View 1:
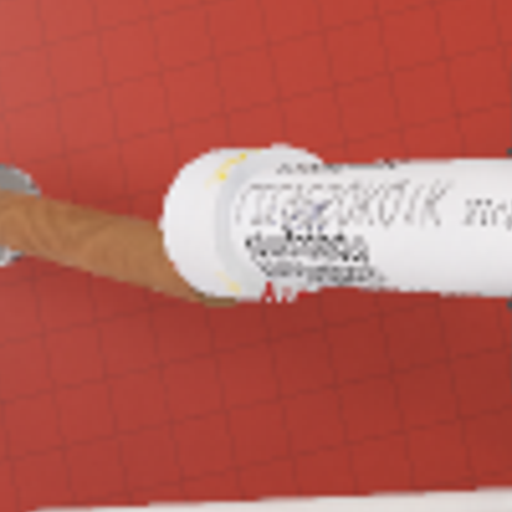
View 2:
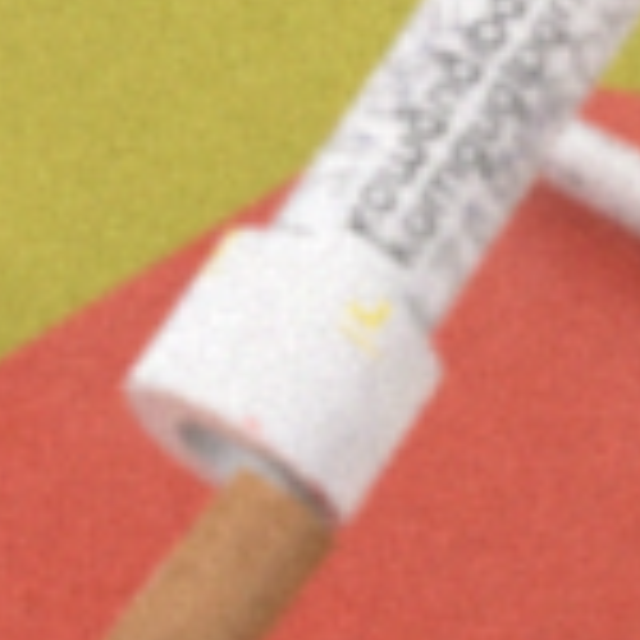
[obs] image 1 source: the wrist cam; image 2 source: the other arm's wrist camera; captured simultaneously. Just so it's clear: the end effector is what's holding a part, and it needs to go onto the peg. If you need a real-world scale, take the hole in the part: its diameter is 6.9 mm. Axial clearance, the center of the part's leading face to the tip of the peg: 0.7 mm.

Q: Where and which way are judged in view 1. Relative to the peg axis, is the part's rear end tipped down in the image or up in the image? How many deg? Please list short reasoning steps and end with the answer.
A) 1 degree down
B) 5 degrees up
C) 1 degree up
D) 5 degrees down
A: Leading end at (229, 223)
30 mm back along its center line: (408, 226)
If it were straight, that would be at (405, 259)
The difference has a component of 33.5 px up in the image
At about 12.87 px/mm, that's 33.5 / 12.87 = 2.6 mm
Its rear end leans asin(2.6 / 30) = 5° that way, so its leading end points down in the image
Answer: B
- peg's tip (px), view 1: (222, 273)
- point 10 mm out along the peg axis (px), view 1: (275, 286)
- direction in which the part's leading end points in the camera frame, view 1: [-0.61, 0.00, 0.79]
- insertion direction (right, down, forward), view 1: [-0.60, -0.09, 0.80]
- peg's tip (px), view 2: (287, 507)
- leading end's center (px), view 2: (230, 460)
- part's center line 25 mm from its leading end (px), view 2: (481, 85)
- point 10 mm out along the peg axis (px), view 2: (403, 356)
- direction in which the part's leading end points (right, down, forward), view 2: [-0.55, 0.76, -0.33]
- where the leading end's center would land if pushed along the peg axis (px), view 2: (223, 470)
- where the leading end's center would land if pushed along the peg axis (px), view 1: (225, 222)
